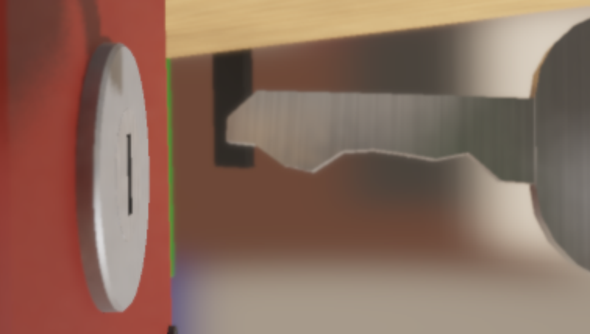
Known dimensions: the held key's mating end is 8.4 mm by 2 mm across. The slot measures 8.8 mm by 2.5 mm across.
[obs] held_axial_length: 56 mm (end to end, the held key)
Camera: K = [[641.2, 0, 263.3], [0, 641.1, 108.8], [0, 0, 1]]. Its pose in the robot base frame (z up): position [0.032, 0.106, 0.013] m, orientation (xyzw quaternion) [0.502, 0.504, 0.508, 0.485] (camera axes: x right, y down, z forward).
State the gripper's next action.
Swing the held key's back end 4° toward the top of the picture and 12° to the far side, pivoting on its tip. Turn it 9° counterclockwise, as seen from its back end. Shift the held key 0.004 m toward the bottom of the picture and 0.002 m to the far side. Then slide it straight in.
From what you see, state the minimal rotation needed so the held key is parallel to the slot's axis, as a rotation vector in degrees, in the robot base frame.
[-3, 0, -12]
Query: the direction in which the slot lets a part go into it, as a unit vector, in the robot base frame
[0.00, -1.00, 0.00]
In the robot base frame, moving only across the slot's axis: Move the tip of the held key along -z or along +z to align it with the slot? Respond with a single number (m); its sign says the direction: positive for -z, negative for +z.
-0.005
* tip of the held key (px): (229,130)
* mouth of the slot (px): (129,174)
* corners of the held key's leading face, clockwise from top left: (227,117), (232,120), (230,143), (225,141)
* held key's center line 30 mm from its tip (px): (528,141)
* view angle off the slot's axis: 79°
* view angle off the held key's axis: 76°
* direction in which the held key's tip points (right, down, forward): [-0.98, -0.03, 0.19]
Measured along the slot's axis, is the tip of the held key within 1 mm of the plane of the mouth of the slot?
no
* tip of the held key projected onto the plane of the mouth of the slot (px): (125,132)
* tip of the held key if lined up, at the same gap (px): (230,171)
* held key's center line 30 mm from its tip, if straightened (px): (508,124)
